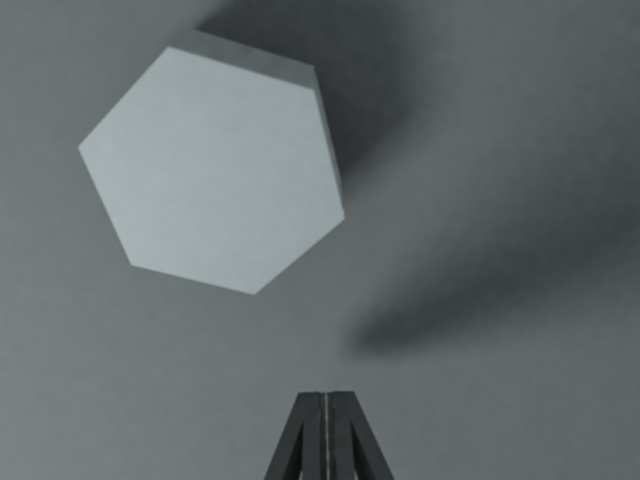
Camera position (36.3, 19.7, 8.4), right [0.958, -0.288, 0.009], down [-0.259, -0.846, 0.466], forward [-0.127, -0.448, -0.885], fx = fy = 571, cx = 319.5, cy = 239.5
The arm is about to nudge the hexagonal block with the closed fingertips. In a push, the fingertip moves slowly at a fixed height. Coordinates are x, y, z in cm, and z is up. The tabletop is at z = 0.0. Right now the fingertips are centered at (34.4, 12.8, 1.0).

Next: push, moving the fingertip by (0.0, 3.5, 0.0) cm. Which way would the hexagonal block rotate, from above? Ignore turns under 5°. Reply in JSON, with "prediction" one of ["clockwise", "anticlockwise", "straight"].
{"prediction": "straight"}

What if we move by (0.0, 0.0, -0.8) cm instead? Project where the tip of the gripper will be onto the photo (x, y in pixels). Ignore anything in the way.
(325, 374)
